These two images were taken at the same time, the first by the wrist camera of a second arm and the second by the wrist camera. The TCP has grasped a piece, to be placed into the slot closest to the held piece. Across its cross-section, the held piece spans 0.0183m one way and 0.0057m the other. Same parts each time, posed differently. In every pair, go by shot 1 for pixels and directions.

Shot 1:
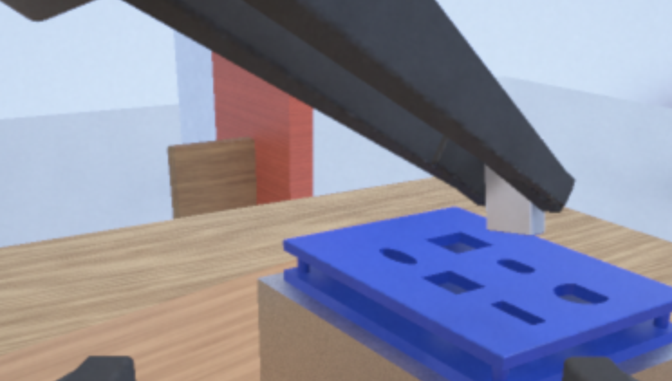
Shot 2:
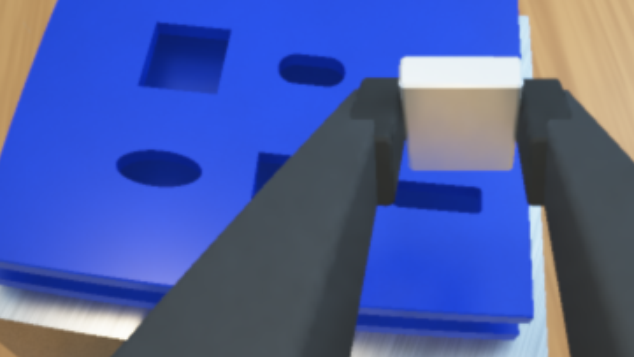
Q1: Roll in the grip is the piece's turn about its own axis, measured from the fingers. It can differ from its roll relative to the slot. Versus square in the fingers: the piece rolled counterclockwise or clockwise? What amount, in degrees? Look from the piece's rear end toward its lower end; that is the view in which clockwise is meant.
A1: 0 deg

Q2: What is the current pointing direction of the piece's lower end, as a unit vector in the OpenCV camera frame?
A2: [0.09, 0.93, 0.36]

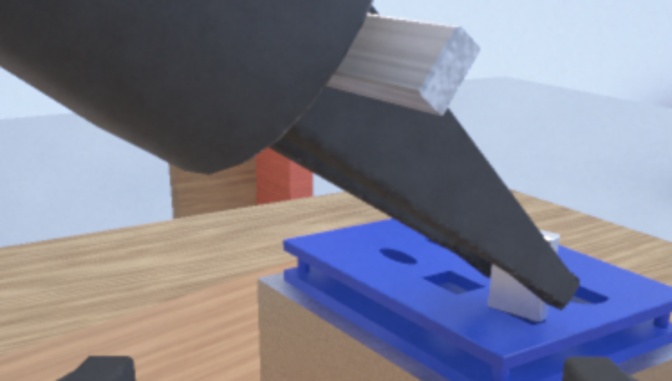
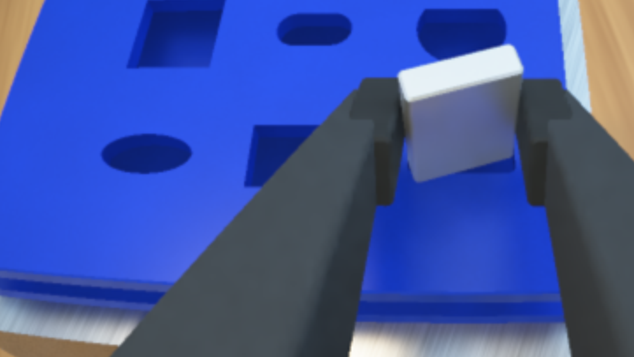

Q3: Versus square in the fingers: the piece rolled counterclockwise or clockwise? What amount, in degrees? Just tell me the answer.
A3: Counterclockwise, 17 deg

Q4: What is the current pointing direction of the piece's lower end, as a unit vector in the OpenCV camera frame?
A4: [-0.03, 0.87, 0.49]
